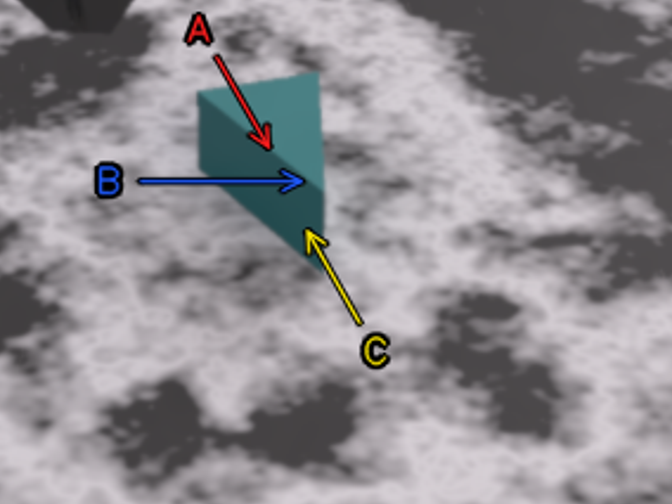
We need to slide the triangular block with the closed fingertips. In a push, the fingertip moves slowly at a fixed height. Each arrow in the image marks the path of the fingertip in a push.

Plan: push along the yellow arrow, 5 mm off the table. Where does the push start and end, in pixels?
From (359, 323) to (307, 231)

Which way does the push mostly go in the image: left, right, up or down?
up

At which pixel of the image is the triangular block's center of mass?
(279, 156)

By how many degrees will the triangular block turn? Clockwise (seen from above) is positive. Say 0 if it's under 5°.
0
